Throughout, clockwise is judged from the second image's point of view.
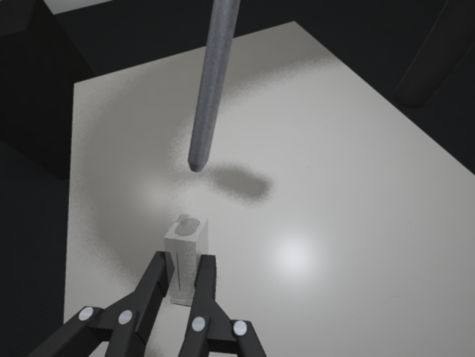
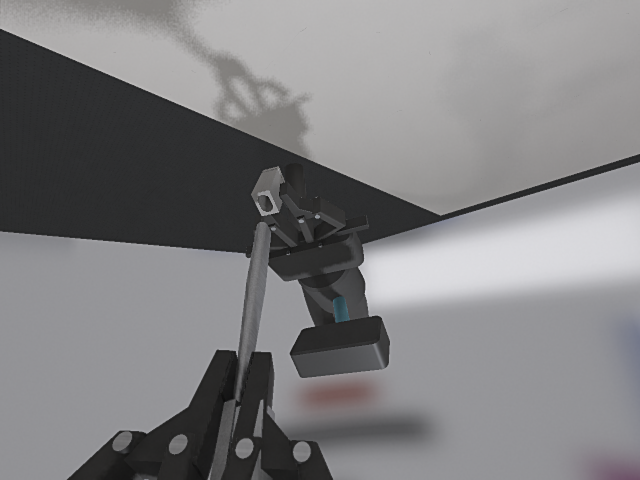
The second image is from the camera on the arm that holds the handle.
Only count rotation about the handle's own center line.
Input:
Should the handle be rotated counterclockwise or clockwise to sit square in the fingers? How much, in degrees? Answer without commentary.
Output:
19.6 deg clockwise
